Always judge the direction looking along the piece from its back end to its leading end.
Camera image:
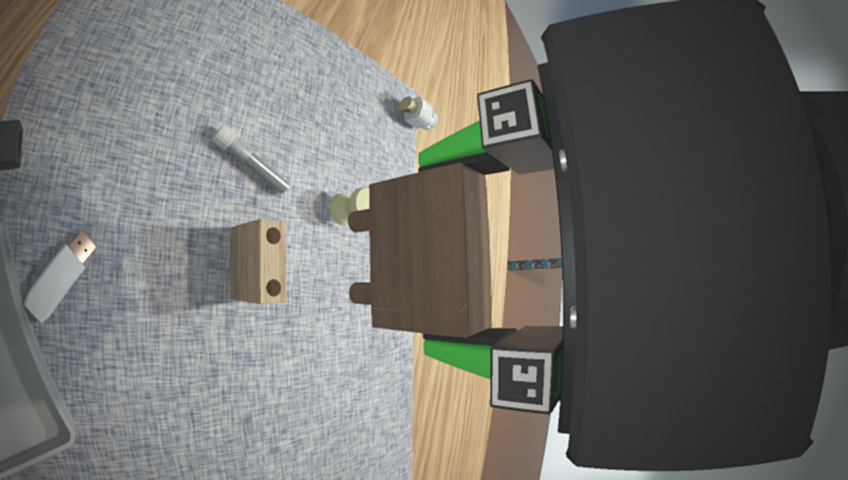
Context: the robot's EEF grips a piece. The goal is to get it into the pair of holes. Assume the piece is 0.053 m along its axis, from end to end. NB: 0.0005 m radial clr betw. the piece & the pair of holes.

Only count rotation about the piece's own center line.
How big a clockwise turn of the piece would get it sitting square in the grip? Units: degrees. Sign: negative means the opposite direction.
0
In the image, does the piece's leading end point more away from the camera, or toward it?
away
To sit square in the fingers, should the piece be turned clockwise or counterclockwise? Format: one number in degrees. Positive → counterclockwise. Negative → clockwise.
0
